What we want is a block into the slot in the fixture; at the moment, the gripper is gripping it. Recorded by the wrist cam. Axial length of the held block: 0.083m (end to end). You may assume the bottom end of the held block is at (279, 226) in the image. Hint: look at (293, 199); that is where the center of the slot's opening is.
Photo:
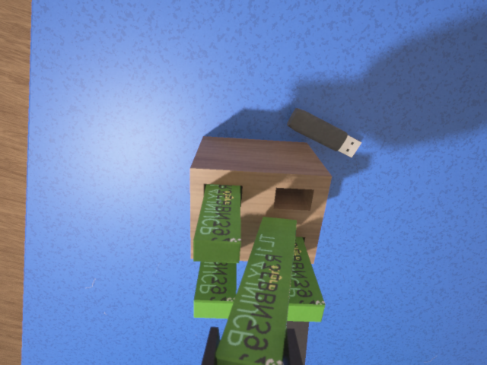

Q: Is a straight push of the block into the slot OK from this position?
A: Not yet. Swing the block's rear end 11.5° right and 8.0° to the far side, pivoting on its tip. Twist it 4.3° clockwise, as seen from its rear end. Shift the block 0.0110 m right and 0.0102 m to the near side. Then slide it straight in.
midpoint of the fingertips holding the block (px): (252, 340)
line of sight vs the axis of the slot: 29.5°
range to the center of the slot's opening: 15.5 cm
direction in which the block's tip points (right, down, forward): [0.22, -0.34, 0.92]
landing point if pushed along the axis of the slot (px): (278, 220)
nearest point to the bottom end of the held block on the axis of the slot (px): (295, 204)
